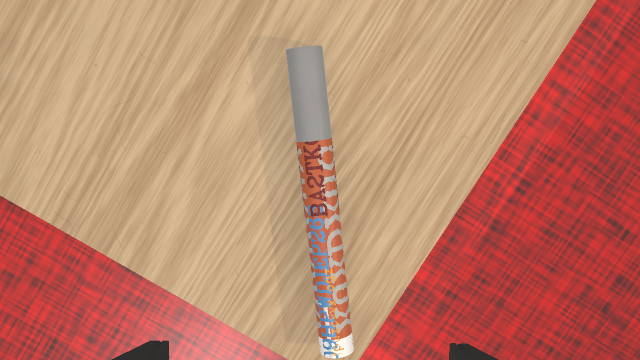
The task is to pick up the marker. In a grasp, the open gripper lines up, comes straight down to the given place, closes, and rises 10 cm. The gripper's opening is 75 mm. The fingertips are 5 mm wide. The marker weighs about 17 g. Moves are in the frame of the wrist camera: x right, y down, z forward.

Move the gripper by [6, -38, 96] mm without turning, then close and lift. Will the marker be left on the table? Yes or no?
Yes
